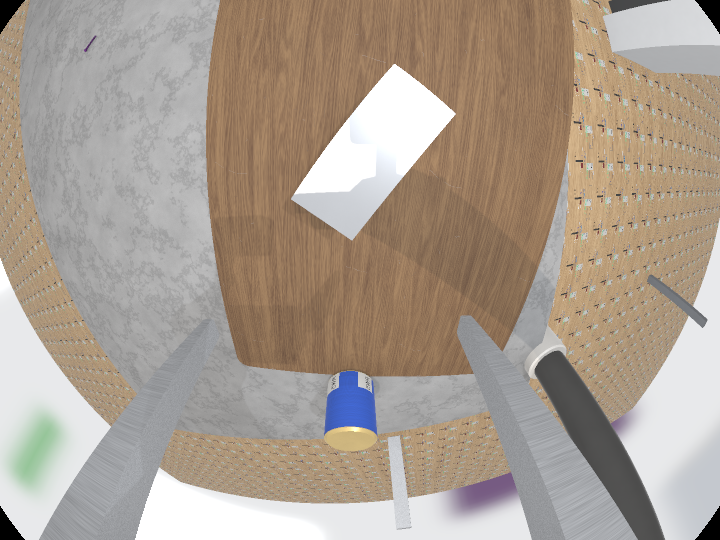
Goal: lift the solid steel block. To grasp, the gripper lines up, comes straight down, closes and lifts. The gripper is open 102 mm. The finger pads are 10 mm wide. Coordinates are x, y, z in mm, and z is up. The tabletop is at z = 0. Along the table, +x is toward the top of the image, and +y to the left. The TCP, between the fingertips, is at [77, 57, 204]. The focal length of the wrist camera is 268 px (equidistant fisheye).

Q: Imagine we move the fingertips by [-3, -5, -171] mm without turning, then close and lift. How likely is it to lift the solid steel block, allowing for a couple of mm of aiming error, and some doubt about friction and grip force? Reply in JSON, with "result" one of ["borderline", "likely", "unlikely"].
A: {"result": "unlikely"}

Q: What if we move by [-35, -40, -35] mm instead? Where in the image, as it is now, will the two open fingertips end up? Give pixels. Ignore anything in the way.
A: [320, 338] and [487, 329]

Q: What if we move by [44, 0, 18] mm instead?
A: [159, 249] and [505, 239]
